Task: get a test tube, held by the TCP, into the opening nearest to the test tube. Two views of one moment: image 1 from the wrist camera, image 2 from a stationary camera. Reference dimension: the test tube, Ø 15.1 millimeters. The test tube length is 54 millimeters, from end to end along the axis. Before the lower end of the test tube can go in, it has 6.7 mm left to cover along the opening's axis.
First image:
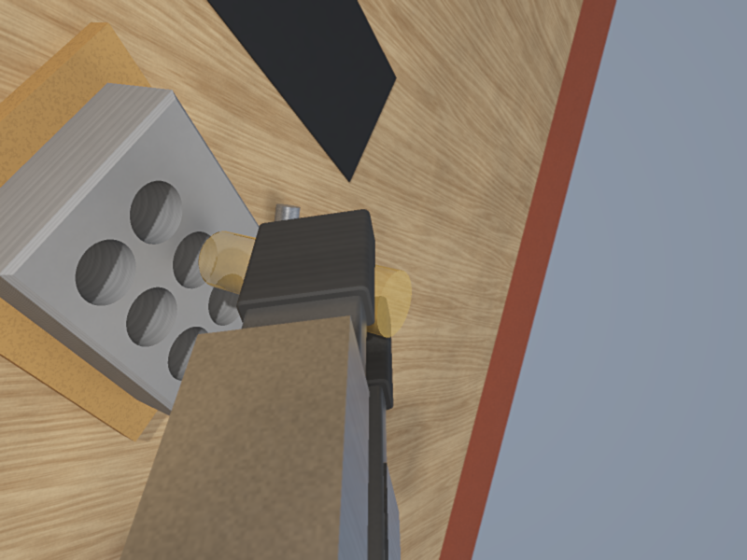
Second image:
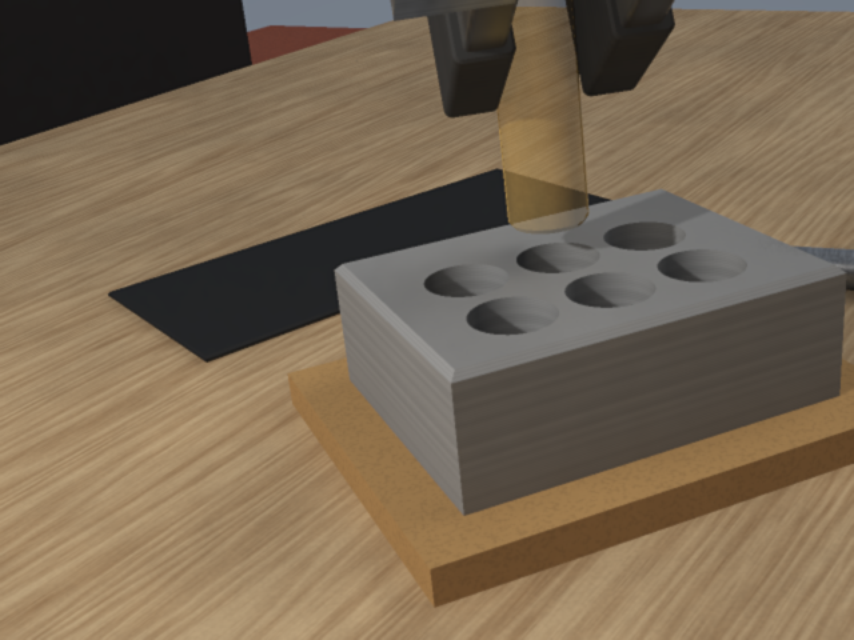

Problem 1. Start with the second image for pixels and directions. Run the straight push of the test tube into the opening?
No. Shift the test tube 0.0013 m right and 0.0018 m closer to the camera. Then slide it straight in.
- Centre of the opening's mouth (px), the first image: (196, 260)
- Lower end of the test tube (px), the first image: (218, 258)
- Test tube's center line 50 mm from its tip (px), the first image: (379, 300)
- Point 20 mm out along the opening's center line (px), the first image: (252, 276)
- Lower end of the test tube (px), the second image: (548, 221)
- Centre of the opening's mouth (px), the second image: (557, 257)
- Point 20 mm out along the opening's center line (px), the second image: (552, 154)
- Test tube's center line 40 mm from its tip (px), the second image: (529, 4)
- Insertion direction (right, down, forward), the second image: [0.10, 0.91, 0.41]
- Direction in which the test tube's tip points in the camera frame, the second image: [0.13, 0.91, 0.41]
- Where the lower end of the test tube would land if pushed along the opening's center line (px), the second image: (550, 254)
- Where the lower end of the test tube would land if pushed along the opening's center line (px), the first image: (200, 253)
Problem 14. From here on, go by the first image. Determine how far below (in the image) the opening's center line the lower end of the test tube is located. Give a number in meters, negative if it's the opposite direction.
-0.0021
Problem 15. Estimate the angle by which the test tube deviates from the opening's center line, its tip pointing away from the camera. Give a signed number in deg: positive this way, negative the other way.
1
